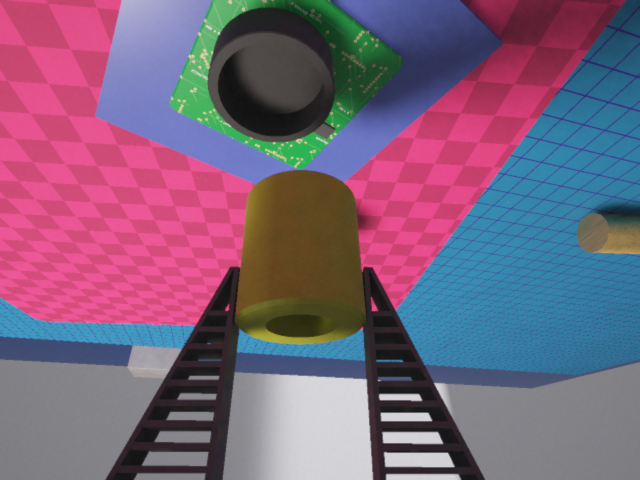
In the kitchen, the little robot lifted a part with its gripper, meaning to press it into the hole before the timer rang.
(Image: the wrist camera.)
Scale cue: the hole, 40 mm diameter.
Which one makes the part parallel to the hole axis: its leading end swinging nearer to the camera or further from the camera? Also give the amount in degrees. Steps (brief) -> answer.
Leading end at x=301, y=207
30 mm back along its center line: x=301, y=281
If it were straight, that would be at x=300, y=281
The difference has a component of 0.3 px further from the camera
At about 1.36 px/mm, that's 0.3 / 1.36 = 0.2 mm
Its rear end leans asin(0.2 / 30) = 0° that way
So: 0°

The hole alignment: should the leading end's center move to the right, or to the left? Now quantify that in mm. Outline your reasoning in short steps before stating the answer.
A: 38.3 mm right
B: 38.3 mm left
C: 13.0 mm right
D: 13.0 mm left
Leading end at x=301, y=207, hole at x=272, y=95
Gap along the axis ≈ 38.6 mm
Pushed straight in, it lands at x=303, y=133
Its miss has a component of 32.7 px to the right
Scale that way ≈ 2.52 px/mm
Offset = 32.7 / 2.52 = 13.0 mm
So: D

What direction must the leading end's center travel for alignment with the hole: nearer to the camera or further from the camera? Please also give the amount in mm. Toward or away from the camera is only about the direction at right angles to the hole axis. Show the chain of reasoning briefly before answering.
Leading end at x=301, y=207, hole at x=272, y=95
Gap along the axis ≈ 38.6 mm
Pushed straight in, it lands at x=303, y=133
Its miss has a component of 35.4 px further from the camera
Scale that way ≈ 2.06 px/mm
Offset = 35.4 / 2.06 = 17.2 mm
So: 17.2 mm nearer

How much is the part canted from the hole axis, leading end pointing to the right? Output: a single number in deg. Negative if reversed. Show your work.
Leading end at x=301, y=207
30 mm back along its center line: x=301, y=281
If it were straight, that would be at x=300, y=281
The difference has a component of 1.1 px to the right
At about 3.09 px/mm, that's 1.1 / 3.09 = 0.4 mm
Its rear end leans asin(0.4 / 30) = 1° that way, so its leading end points to the left
So: -1
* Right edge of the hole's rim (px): x=324, y=100
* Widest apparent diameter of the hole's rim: 109 px
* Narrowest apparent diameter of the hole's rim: 91 px
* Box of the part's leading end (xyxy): [247, 170, 355, 236]
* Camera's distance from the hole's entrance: 15.0 cm
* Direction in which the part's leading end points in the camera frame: [-0.01, -0.86, 0.51]
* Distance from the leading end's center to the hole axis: 21.5 mm
